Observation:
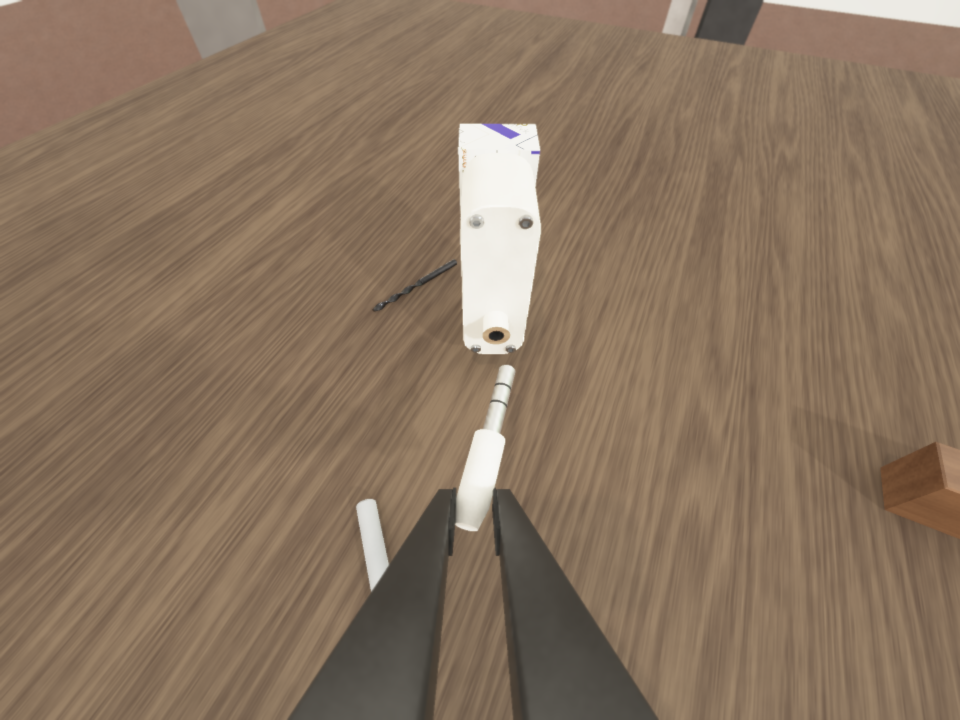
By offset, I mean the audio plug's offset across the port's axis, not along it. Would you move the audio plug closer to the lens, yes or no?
Yes
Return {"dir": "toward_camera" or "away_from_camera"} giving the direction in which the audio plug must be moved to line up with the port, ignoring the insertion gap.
{"dir": "toward_camera"}
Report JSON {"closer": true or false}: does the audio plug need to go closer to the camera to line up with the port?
{"closer": true}
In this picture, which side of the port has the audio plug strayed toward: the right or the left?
It has strayed toward the right.
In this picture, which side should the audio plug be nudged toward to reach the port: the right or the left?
It should be nudged toward the left.
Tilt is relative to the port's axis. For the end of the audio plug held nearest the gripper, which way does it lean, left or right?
left
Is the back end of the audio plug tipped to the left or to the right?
left
